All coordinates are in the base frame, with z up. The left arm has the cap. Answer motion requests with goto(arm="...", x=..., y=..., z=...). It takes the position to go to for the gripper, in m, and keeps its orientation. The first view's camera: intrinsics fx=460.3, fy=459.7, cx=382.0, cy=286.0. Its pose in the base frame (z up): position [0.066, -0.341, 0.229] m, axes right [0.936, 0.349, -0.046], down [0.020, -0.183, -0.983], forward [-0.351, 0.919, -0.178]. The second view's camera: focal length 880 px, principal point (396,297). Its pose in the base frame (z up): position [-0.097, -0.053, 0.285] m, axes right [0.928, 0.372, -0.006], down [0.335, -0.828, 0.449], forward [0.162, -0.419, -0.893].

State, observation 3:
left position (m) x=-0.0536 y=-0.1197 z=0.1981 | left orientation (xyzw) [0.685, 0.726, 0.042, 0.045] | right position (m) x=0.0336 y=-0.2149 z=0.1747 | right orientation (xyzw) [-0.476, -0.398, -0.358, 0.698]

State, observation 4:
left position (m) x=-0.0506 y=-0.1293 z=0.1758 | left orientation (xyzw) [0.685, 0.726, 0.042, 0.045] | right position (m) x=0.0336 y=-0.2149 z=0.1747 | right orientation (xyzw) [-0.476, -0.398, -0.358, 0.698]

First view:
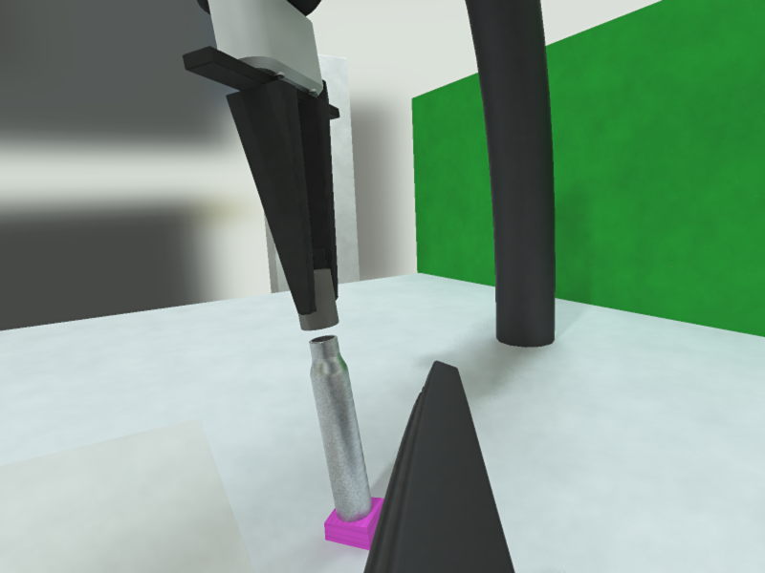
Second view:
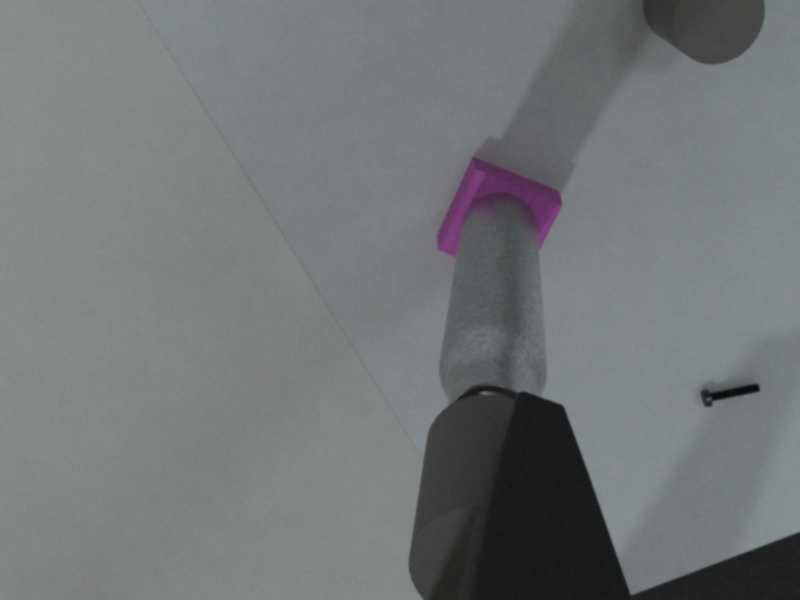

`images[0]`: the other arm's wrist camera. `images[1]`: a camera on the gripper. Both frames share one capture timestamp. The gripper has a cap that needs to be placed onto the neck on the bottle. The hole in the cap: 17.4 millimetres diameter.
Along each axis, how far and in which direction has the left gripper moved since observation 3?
x=0.0030 y=-0.0096 z=-0.0223
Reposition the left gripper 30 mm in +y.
goto(arm="left", x=-0.0506, y=-0.0993, z=0.1758)
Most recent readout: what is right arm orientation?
[-0.476, -0.398, -0.358, 0.698]
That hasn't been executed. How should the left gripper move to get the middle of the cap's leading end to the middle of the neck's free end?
goto(arm="left", x=-0.0496, y=-0.1291, z=0.1685)
